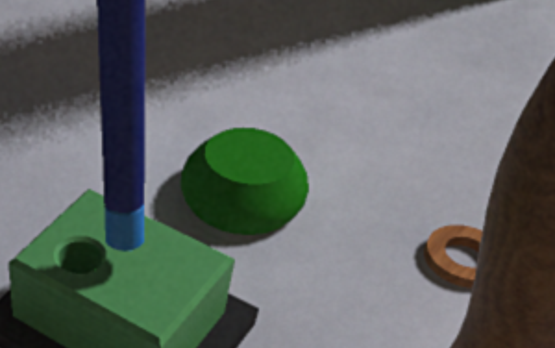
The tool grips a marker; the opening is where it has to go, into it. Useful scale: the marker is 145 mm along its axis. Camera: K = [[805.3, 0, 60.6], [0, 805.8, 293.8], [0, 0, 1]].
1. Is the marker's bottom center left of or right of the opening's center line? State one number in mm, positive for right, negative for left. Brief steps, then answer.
Bottom at [125, 241], opening at [80, 254]
Gap along the axis ≈ 8.5 mm
Pushed straight in, it lands at [123, 260]
Its miss has a component of 44.0 px right
Scale that way ≈ 3.17 px/mm
Offset = 44.0 / 3.17 = 13.9 mm
So: 13.9

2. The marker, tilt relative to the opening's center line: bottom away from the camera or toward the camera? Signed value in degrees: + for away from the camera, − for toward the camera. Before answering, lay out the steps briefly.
If it were straight, the marker would be seen about 45° from end-on
It's seen about 55° from end-on
Its top leans 55 - 45 = 10° away from the camera, so its bottom points toward the camera
So: -10

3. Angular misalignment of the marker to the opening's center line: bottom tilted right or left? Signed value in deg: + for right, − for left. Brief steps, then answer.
Bottom at [125, 241]
50 mm back along its center line: [122, 88]
If it were straight, that would be at [132, 105]
The difference has a component of 10.6 px left
At about 3.81 px/mm, that's 10.6 / 3.81 = 2.8 mm
Its top leans asin(2.8 / 50) = 3° that way, so its bottom points right
So: 3

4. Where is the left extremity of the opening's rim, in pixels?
[57, 253]

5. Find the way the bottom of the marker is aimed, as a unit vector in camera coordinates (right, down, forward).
[0.06, 0.78, 0.63]

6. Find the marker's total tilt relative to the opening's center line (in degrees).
10

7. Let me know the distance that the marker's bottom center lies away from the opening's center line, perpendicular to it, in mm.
14.0
